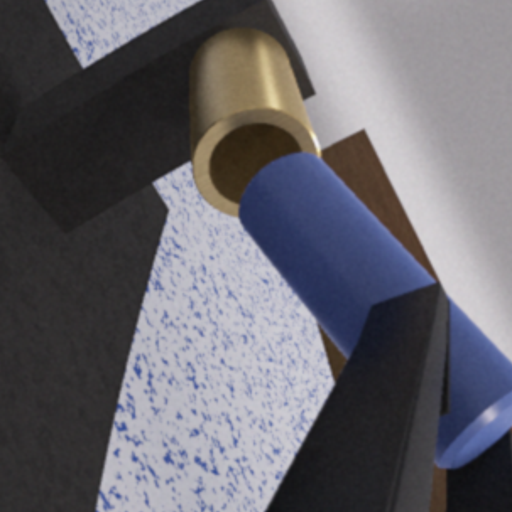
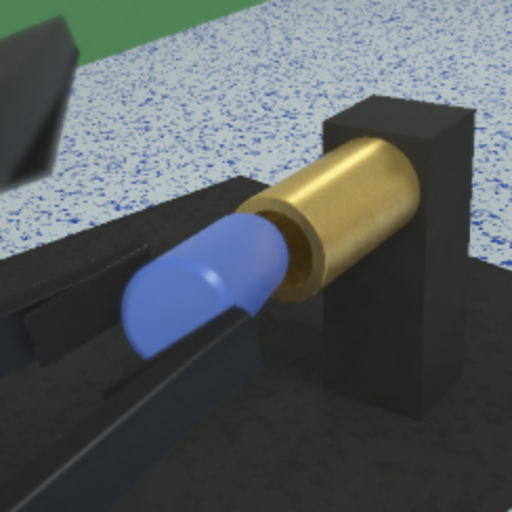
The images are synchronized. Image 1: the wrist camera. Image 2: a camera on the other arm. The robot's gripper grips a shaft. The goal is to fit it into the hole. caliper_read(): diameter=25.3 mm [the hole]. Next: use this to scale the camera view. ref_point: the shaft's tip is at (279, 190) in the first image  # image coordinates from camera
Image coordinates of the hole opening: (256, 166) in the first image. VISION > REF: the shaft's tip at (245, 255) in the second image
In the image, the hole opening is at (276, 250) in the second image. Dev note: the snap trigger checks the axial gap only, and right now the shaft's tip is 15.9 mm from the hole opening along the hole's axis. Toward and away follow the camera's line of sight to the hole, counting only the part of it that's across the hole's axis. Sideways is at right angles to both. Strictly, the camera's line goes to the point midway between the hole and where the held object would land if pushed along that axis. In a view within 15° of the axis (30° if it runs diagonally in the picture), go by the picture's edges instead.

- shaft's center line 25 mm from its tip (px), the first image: (338, 259)
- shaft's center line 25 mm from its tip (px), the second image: (226, 272)
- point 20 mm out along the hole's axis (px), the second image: (237, 275)
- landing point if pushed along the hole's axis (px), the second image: (275, 236)
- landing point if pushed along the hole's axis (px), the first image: (271, 157)
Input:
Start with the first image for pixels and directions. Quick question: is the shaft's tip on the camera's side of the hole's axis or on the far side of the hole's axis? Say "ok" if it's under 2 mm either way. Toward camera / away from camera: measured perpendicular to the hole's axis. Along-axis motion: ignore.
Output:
ok
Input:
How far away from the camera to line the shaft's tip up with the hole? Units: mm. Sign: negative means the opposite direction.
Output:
1
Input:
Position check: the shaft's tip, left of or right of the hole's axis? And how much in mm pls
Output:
4 mm right
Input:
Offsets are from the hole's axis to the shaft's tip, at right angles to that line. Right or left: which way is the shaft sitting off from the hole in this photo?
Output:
right
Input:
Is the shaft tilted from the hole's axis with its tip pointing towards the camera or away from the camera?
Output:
towards
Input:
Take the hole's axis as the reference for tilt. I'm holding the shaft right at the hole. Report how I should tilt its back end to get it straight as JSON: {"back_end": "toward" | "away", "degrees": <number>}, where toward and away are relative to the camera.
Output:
{"back_end": "toward", "degrees": 17.7}
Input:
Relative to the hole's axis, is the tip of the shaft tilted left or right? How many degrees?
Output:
21.6 degrees left
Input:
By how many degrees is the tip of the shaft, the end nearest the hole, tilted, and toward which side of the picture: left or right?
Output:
21.6° to the left
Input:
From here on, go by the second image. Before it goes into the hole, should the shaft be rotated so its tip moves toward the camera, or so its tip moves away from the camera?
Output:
It should be rotated so its tip moves toward the camera.
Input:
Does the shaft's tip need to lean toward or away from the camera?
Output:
It needs to lean toward the camera.
